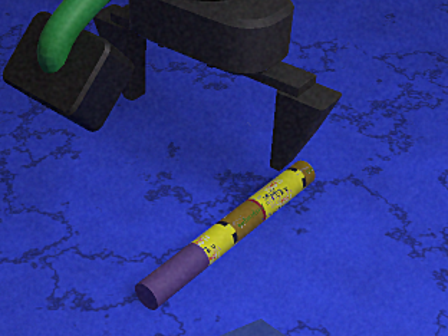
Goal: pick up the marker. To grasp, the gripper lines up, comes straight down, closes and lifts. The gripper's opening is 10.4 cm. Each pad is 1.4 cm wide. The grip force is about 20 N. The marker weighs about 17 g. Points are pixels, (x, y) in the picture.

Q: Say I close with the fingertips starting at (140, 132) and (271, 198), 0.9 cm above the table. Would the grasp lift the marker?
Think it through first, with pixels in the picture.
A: Way in: a finger hits the marker at (277, 186).
Answer: No.
